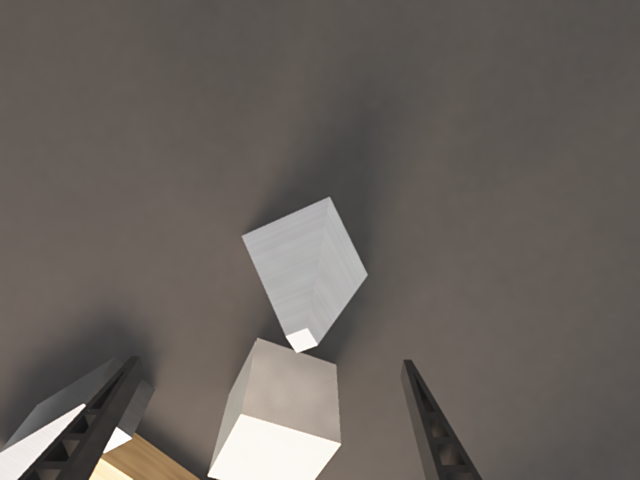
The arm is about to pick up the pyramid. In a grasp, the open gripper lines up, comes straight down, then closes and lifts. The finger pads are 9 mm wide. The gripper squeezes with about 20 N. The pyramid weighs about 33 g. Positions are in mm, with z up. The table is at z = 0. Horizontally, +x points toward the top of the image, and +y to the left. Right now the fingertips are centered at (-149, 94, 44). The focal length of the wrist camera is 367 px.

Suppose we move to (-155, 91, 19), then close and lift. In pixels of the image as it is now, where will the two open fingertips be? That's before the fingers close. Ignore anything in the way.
(178, 330) and (395, 333)

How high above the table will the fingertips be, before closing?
19 mm

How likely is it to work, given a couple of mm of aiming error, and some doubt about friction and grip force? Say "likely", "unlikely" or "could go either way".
unlikely
